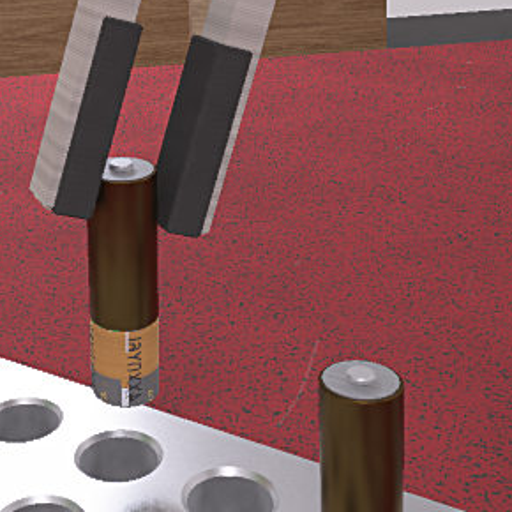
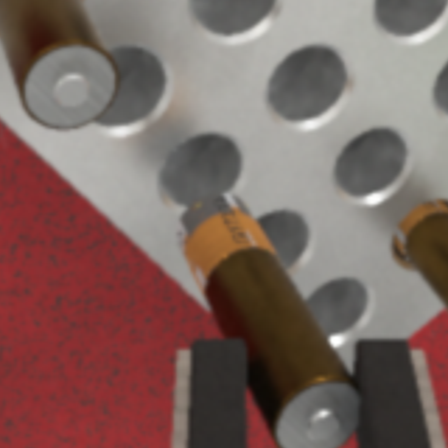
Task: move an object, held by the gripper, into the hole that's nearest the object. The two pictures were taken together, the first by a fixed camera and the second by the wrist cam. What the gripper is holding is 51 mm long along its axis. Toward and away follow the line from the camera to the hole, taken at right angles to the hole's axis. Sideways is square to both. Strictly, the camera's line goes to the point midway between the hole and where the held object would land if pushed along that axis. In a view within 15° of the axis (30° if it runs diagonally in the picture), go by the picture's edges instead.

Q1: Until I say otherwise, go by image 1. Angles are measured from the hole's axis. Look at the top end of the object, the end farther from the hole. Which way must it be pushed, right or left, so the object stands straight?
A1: Left
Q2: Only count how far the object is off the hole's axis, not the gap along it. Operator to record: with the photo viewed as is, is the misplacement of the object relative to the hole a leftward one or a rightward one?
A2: Rightward
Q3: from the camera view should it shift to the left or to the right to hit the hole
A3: to the left
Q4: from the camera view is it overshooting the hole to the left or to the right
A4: to the right
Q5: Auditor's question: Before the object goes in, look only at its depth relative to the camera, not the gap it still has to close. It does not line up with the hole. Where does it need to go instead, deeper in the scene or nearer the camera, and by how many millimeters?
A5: Nearer the camera, 2.1 mm
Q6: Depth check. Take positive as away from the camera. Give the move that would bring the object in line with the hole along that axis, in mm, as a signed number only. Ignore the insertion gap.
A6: -2.1
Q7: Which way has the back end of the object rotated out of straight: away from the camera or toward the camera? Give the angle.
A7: Toward the camera, 3°
